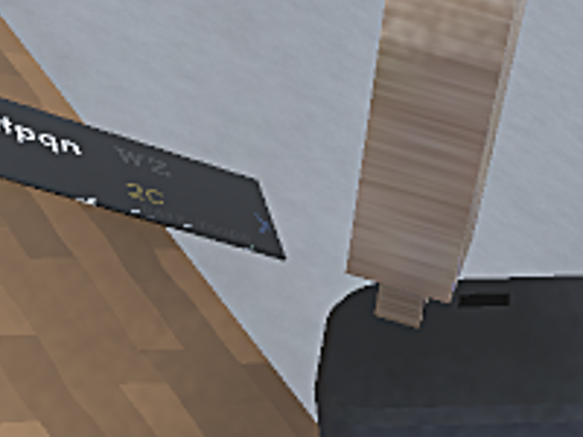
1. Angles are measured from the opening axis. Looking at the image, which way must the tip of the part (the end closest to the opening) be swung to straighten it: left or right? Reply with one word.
right

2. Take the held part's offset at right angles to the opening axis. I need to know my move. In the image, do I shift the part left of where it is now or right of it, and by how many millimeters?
Right of it, 8 mm

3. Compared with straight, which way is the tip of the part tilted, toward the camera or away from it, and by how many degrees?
Away from the camera, 15°

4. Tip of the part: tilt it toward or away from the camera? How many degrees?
Toward, 15°

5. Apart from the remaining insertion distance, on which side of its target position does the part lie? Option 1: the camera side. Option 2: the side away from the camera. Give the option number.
1

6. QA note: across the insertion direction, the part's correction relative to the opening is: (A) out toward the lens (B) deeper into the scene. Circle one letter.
B

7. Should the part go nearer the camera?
No
